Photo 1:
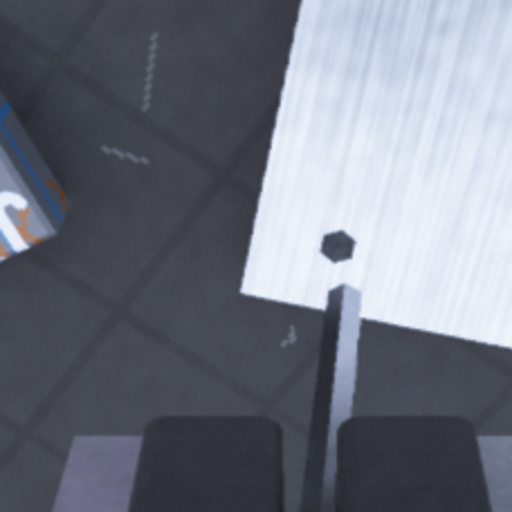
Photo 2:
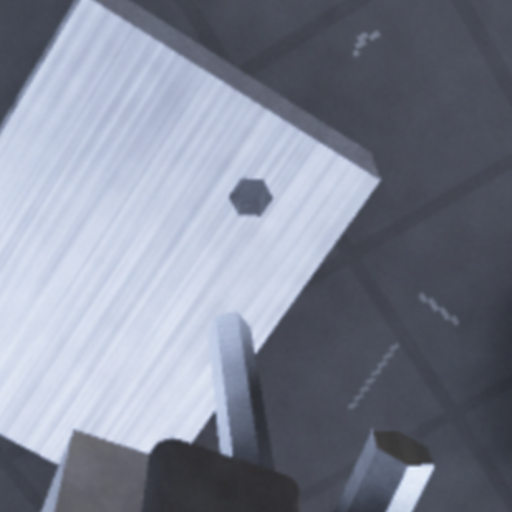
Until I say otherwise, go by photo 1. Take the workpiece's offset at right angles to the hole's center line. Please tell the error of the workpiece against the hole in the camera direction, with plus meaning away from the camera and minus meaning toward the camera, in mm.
-4 mm
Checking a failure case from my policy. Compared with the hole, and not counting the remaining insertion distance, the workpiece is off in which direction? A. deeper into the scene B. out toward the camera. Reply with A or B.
B
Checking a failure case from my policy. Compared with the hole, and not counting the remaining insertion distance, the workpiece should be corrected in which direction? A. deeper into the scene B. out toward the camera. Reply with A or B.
A
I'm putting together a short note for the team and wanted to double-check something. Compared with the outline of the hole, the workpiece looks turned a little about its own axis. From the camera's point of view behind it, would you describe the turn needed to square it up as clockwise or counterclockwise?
Clockwise
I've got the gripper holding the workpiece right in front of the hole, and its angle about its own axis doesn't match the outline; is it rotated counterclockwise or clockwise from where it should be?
It's rotated 12° counterclockwise from where it should be.
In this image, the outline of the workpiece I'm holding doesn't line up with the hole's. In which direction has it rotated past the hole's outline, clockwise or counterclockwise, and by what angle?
Counterclockwise, 12°.
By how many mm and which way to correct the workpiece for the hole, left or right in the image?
1 mm left
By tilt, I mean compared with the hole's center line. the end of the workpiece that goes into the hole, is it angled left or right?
right
